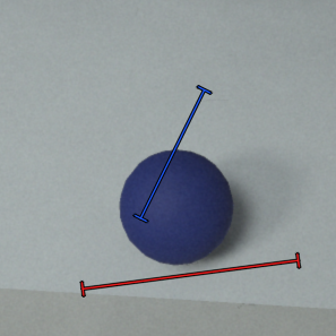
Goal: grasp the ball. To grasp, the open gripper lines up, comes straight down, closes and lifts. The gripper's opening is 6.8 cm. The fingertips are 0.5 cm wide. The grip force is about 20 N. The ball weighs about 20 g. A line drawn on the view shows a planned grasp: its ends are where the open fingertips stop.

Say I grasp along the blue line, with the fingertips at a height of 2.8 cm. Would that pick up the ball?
No.
